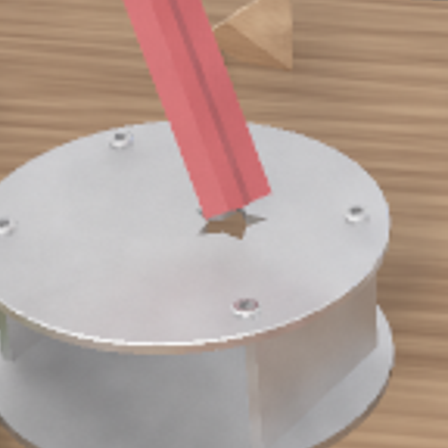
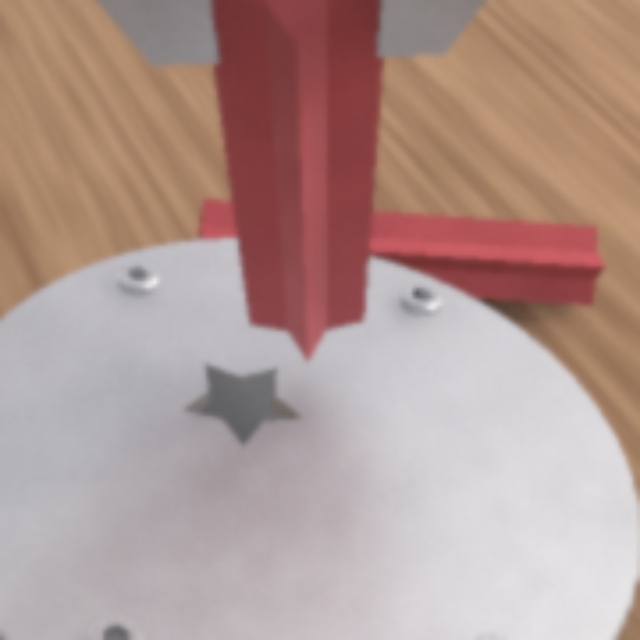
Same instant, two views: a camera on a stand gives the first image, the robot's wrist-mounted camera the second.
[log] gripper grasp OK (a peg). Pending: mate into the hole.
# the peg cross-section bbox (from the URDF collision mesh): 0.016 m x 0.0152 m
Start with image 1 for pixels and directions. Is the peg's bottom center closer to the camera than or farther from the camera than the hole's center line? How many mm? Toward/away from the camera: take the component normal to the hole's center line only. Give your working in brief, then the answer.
Image 1: bottom at (236, 206), hole at (228, 221)
Image 2: bottom at (306, 305), hole at (242, 400)
Let g be the gap along the axis, d the offset away from image 1's camera, and s the offset to the right in image 1
s ≈ 1.9 mm
In image 1 it looks 3.2 mm out along the axis: 0.85 g + 0.53 d = 3.2
In image 2 it looks 14.2 mm out along the axis: 0.73 g - 0.47 d + 0.49 s = 14.2
Solving: g = 10.9 mm, d = -11.4 mm
Answer: 11.4 mm closer
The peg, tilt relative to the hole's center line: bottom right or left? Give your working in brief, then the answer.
Bottom at (236, 206)
30 mm back along its center line: (188, 76)
If it were straight, that would be at (228, 86)
The difference has a component of 40.4 px left
At about 4.68 px/mm, that's 40.4 / 4.68 = 8.6 mm
Its top leans asin(8.6 / 30) = 17° that way, so its bottom points right
Answer: right
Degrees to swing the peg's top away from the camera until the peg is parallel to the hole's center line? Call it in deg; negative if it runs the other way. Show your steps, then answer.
If it were straight, the peg would be seen about 58° from end-on
It's seen about 84° from end-on
Its top leans 84 - 58 = 26° farther from the camera, so its bottom points closer to the camera
Answer: -26
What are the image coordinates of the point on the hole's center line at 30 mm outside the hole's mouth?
(221, 104)
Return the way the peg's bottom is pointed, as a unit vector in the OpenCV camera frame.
[0.33, 0.93, 0.17]
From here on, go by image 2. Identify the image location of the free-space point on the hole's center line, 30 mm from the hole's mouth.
(268, 225)
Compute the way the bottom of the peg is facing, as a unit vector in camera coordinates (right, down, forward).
[0.04, 0.43, 0.90]
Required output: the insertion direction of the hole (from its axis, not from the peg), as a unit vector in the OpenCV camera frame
[-0.12, 0.81, 0.57]
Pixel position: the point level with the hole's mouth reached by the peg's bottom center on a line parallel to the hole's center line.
(295, 364)
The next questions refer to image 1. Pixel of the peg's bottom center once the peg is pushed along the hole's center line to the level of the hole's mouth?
(238, 247)
